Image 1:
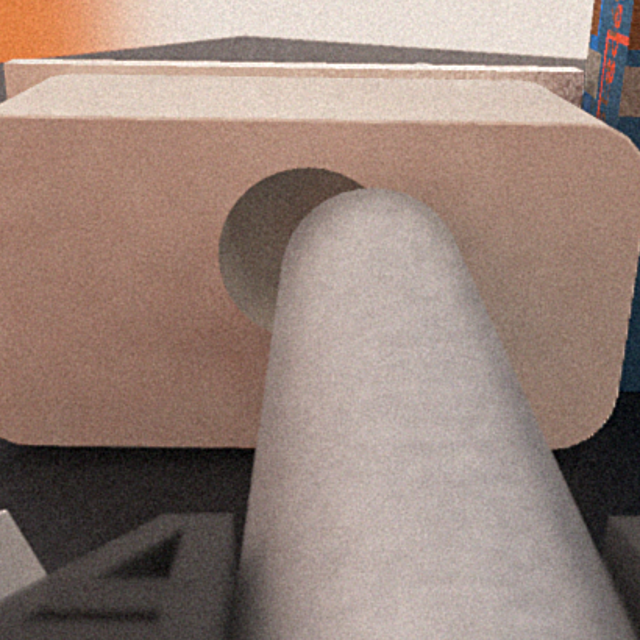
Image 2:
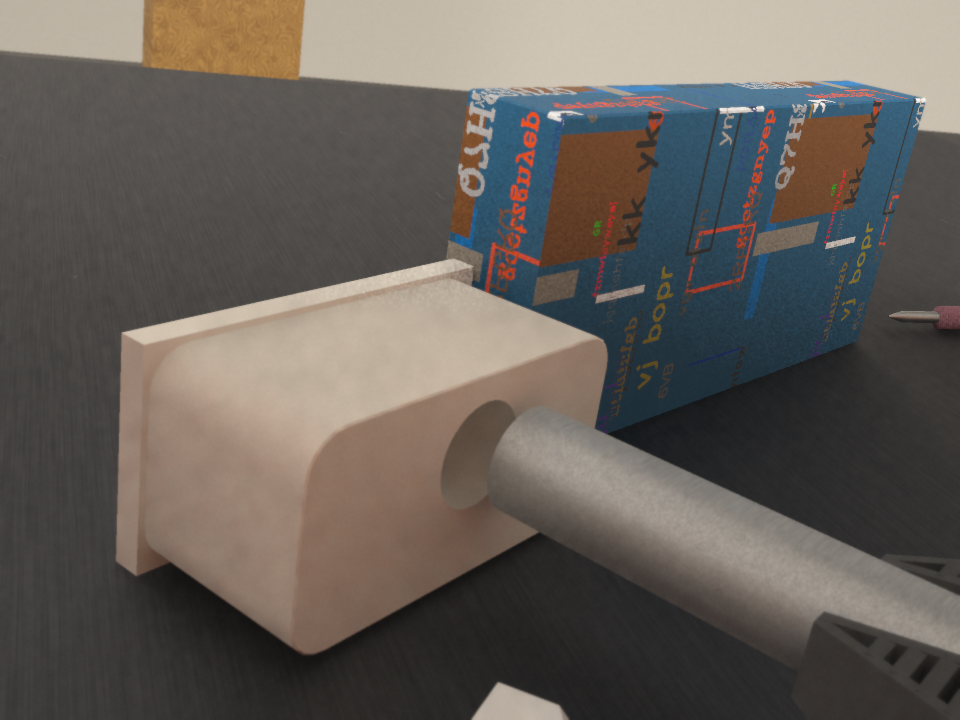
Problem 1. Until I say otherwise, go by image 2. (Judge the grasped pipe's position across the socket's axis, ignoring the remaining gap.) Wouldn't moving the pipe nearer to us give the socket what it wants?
Yes

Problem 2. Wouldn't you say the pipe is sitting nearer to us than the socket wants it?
No

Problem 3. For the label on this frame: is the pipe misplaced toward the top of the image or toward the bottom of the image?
Top

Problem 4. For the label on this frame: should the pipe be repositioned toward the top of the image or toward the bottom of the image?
Bottom

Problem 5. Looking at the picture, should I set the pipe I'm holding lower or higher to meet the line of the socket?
lower
